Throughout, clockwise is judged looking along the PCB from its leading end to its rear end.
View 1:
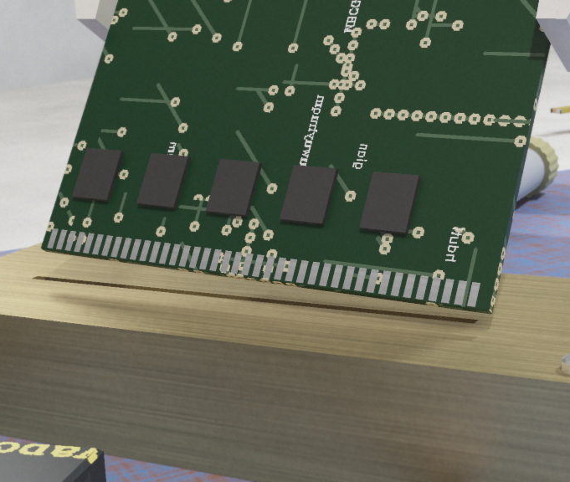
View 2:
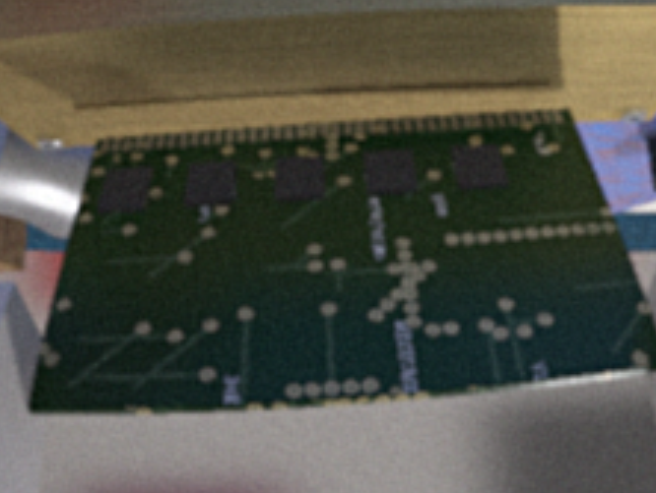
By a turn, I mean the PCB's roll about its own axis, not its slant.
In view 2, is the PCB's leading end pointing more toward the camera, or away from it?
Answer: away
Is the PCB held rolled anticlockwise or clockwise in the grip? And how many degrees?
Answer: 1° clockwise
